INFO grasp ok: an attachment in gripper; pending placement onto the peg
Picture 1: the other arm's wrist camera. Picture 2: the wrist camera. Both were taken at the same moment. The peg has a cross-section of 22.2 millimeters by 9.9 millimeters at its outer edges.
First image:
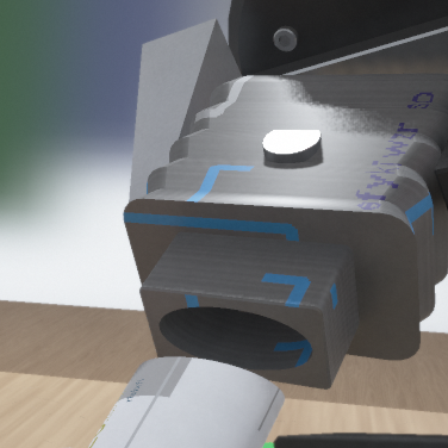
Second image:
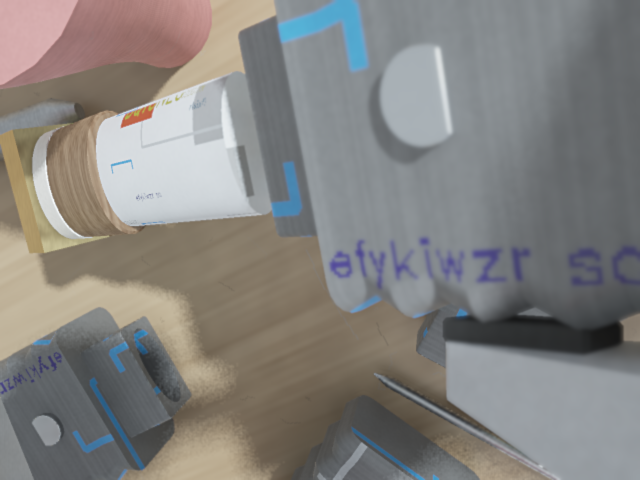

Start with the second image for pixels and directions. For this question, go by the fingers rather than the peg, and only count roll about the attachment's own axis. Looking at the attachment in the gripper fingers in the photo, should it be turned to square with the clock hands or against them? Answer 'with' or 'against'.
with
